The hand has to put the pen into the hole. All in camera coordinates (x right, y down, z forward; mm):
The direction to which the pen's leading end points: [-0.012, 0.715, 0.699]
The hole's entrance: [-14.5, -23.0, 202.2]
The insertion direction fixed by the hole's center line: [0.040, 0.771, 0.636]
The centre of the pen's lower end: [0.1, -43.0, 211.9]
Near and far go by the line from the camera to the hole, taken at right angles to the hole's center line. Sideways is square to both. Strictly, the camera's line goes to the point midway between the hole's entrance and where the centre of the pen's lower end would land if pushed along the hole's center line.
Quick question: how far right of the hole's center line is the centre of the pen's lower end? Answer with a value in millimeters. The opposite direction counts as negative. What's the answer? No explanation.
16.2
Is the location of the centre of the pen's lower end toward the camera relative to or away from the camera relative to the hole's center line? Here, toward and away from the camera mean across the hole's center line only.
away
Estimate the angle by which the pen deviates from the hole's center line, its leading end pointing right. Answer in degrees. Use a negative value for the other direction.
-2.7
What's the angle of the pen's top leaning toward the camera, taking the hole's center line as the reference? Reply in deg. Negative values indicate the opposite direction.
5.0
